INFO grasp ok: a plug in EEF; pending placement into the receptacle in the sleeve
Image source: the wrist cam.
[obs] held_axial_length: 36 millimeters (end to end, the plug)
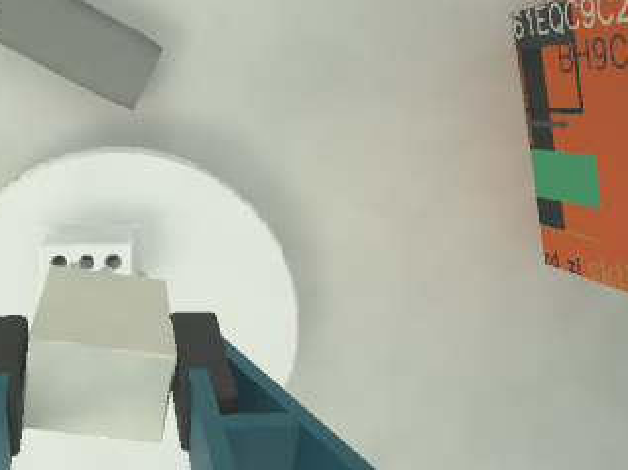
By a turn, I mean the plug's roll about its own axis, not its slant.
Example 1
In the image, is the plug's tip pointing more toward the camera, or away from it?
Away
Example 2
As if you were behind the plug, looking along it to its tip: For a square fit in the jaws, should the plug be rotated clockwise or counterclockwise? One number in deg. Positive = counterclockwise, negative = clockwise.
8
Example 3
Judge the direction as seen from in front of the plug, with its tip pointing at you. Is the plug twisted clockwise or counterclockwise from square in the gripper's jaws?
Counterclockwise
